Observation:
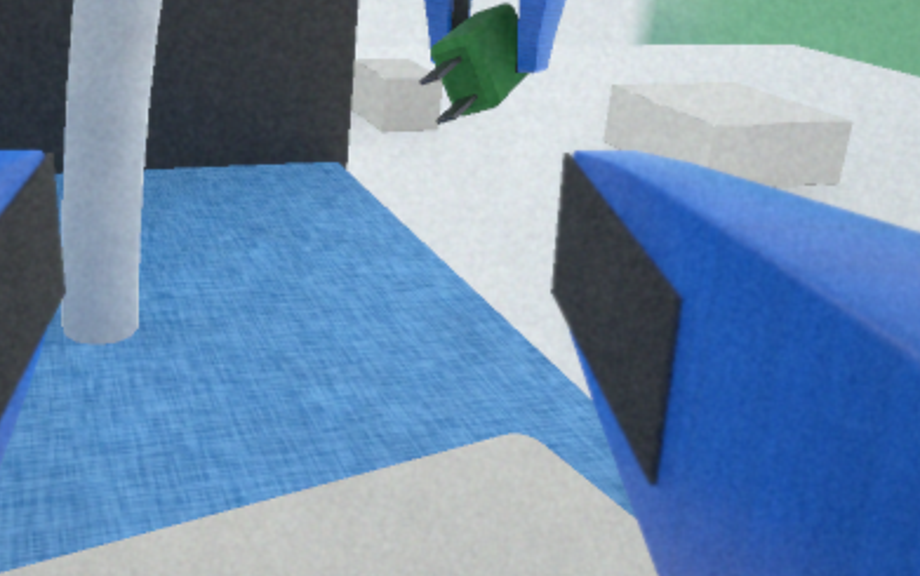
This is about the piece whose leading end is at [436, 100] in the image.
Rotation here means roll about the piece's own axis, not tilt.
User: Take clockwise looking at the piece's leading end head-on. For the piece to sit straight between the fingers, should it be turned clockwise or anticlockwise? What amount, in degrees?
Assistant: Clockwise, 22 degrees

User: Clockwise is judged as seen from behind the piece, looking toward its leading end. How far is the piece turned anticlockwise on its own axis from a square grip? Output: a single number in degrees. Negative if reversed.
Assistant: -22

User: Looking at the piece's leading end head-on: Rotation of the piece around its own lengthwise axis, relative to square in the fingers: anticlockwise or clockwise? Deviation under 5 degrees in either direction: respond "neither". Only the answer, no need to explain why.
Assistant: Anticlockwise

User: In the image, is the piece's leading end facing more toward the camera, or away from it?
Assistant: Toward
